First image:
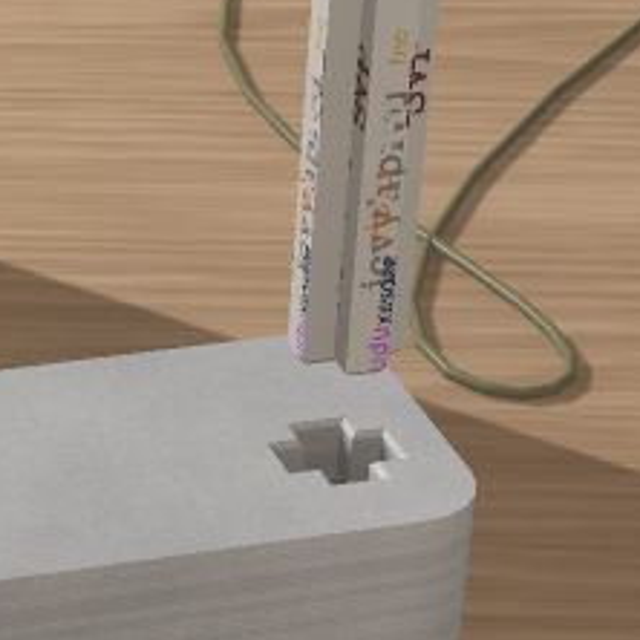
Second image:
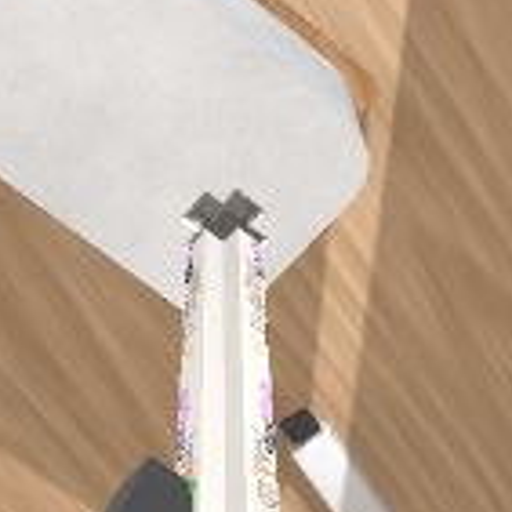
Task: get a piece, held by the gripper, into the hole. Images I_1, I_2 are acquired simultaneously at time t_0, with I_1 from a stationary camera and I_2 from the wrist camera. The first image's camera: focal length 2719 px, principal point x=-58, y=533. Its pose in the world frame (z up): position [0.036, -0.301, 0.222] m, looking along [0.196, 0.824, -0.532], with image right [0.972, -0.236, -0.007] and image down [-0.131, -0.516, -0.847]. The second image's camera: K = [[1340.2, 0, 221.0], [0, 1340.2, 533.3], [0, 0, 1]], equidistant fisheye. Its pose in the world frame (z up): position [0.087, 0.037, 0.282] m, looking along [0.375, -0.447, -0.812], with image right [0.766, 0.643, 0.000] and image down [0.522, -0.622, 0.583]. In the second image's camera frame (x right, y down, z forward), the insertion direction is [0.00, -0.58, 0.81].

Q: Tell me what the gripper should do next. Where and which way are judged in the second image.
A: It's lined up and straight, so push it straight in.
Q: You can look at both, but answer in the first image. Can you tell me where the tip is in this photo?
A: x=345, y=352
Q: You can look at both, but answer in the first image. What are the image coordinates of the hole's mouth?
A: x=337, y=450
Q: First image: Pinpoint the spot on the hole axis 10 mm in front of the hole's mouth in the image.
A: x=343, y=378
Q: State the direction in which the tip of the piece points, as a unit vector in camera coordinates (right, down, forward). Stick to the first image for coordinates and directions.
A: [0.00, 0.85, 0.53]
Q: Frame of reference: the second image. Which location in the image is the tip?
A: x=225, y=259
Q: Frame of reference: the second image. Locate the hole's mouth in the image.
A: x=224, y=229
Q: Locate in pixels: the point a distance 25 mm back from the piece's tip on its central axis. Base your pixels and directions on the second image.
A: x=225, y=324
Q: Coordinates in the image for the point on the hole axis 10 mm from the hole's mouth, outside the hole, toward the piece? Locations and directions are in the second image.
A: x=225, y=251
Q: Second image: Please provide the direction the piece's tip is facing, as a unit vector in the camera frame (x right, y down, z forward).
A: [0.00, -0.58, 0.81]
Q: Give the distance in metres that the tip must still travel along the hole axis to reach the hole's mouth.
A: 0.0134 m
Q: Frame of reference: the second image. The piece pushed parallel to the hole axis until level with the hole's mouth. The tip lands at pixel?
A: x=224, y=229
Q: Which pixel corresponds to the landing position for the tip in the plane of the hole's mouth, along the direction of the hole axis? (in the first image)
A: x=337, y=450
